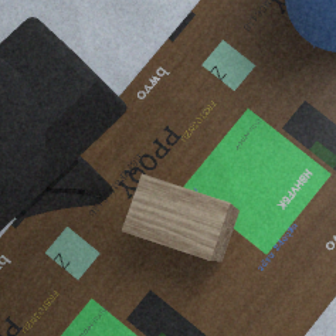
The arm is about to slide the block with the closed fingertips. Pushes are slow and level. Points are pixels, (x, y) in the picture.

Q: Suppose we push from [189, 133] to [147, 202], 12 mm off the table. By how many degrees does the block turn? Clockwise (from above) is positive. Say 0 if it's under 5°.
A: -34
